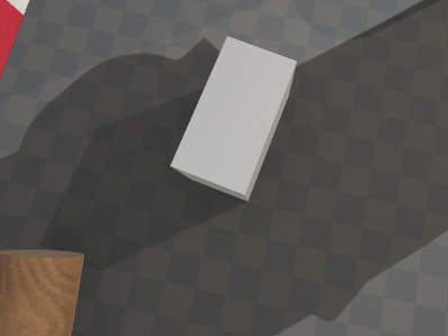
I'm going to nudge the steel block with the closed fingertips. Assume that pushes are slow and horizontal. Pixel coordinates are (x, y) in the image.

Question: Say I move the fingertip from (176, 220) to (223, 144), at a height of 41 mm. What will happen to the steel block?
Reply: It slides along with almost no turn.

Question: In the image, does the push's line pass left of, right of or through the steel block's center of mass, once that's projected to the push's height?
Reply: Through it

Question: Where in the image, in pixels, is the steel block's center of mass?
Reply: (238, 125)
